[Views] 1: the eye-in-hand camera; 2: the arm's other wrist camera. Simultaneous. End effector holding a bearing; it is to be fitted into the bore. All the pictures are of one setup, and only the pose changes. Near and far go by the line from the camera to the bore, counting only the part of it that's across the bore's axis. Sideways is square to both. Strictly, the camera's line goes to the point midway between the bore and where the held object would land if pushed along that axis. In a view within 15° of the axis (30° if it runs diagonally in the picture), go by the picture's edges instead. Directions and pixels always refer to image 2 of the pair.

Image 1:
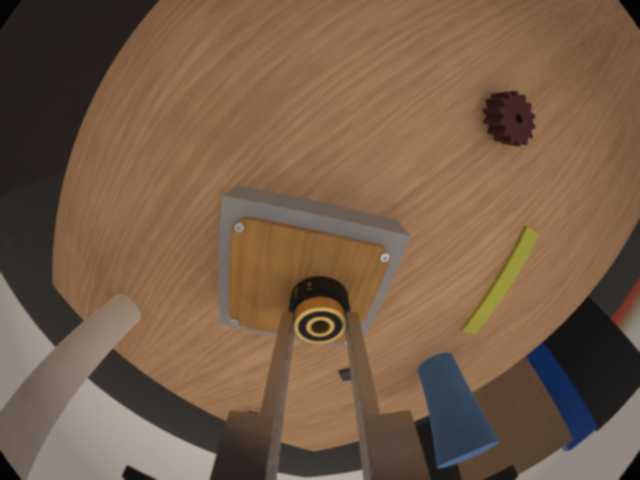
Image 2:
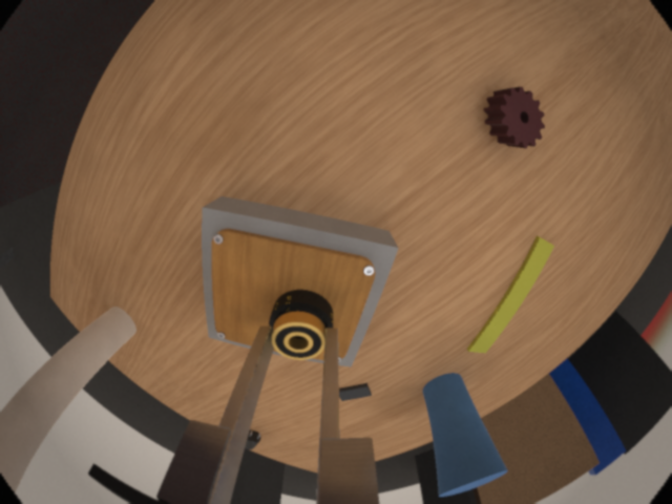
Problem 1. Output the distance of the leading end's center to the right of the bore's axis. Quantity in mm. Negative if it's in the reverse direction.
-1
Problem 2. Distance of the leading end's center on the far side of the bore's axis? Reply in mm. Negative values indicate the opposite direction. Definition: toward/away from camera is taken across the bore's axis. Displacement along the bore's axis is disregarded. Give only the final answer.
-2
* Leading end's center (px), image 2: (299, 331)
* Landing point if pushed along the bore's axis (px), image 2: (300, 325)

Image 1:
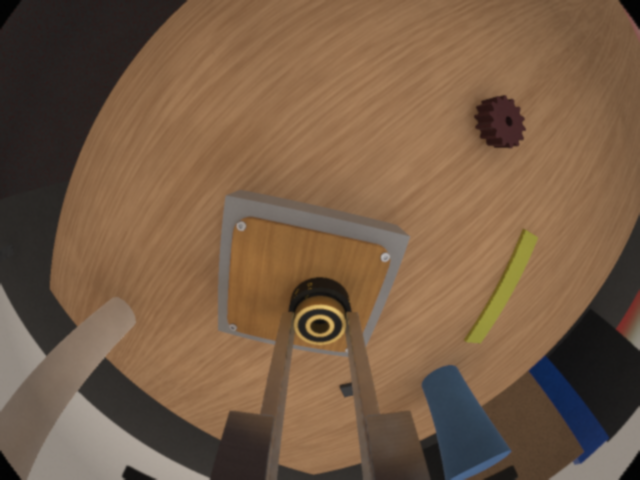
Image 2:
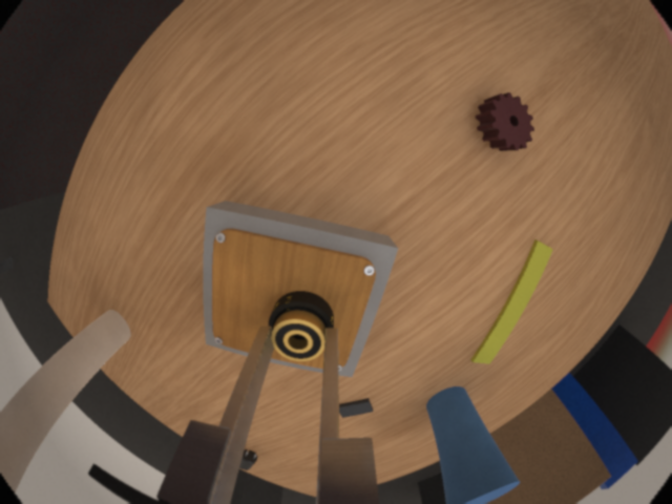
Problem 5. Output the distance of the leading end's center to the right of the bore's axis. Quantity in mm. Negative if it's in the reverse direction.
0
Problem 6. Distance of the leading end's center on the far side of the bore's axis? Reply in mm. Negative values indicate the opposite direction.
0
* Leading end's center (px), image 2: (300, 332)
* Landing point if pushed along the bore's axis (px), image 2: (300, 330)

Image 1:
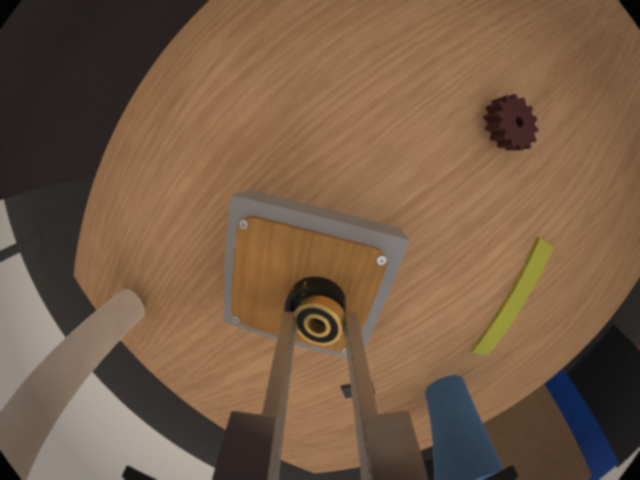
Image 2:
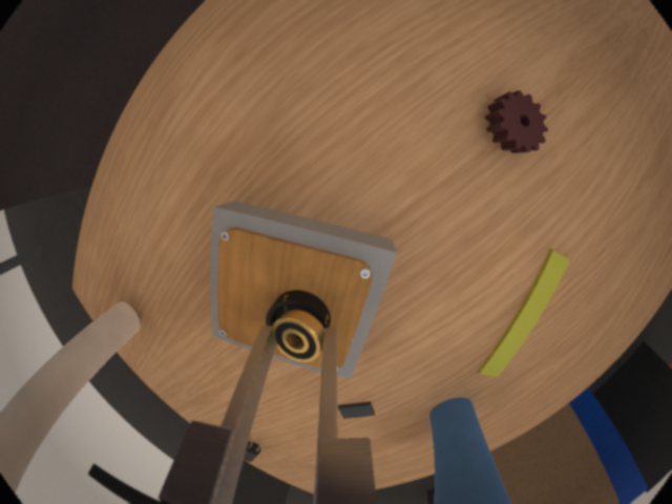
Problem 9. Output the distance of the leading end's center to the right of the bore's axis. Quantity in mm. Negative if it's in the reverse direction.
5
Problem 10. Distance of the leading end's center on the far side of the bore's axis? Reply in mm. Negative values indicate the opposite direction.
-4
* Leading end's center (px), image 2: (301, 332)
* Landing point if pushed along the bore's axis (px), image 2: (304, 326)

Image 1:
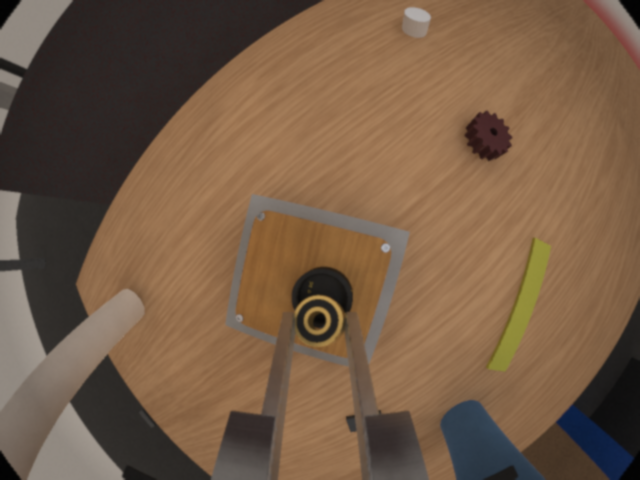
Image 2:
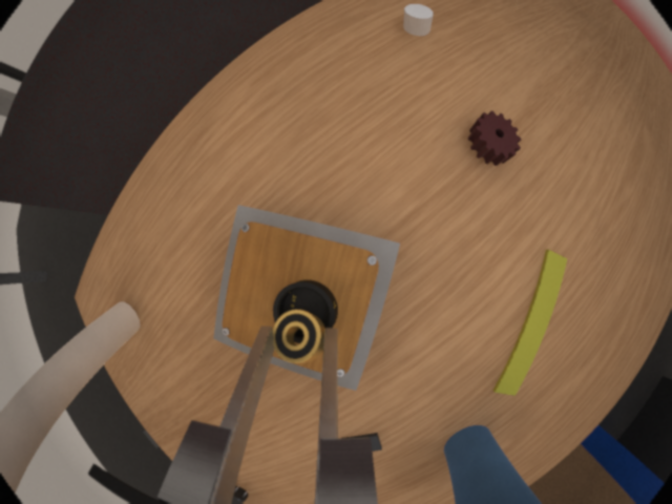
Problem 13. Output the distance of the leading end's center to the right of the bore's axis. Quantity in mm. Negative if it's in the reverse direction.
1
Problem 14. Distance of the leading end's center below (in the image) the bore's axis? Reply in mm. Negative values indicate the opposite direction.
13
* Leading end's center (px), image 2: (302, 337)
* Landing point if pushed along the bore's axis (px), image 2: (305, 334)

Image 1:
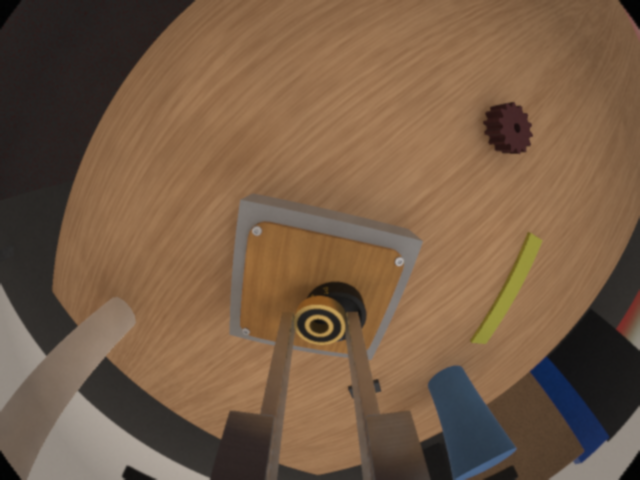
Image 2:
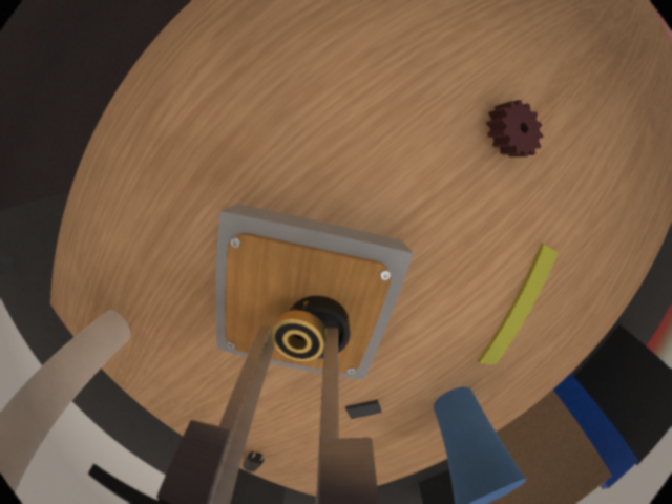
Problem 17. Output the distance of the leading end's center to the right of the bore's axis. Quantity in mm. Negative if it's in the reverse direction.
-10
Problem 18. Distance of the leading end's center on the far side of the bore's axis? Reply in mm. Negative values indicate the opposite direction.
-1
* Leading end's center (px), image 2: (300, 332)
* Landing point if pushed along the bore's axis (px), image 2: (301, 330)
